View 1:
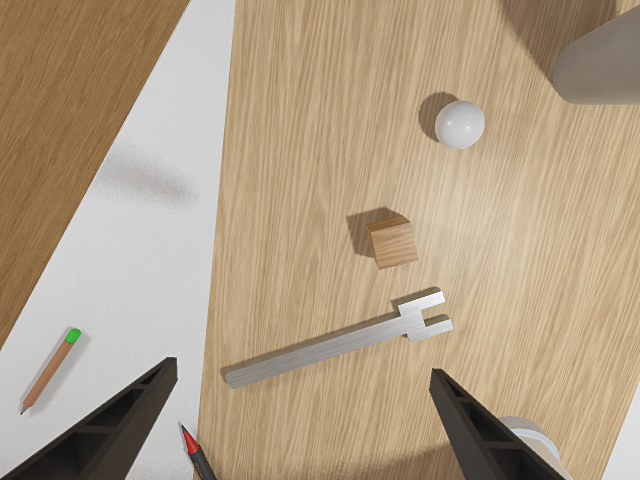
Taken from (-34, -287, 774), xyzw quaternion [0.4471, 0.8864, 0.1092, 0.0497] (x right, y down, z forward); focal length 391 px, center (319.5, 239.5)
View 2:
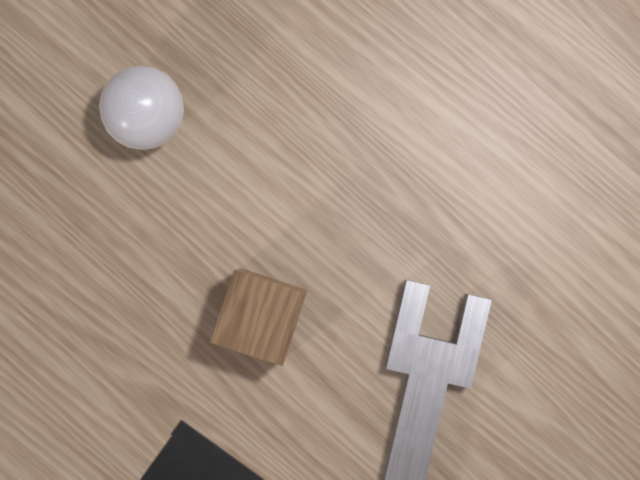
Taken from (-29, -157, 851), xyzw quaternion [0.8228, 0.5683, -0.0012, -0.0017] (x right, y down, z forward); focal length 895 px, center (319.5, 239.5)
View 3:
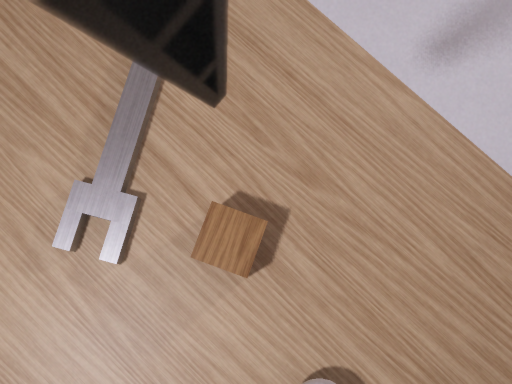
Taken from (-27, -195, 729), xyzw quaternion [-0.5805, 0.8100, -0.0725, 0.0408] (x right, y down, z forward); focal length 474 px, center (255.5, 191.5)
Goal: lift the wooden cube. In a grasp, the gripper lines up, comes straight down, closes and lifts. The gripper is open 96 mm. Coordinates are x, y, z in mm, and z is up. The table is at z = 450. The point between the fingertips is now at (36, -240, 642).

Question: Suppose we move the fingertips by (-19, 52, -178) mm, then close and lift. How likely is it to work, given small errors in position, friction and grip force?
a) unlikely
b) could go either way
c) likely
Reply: a
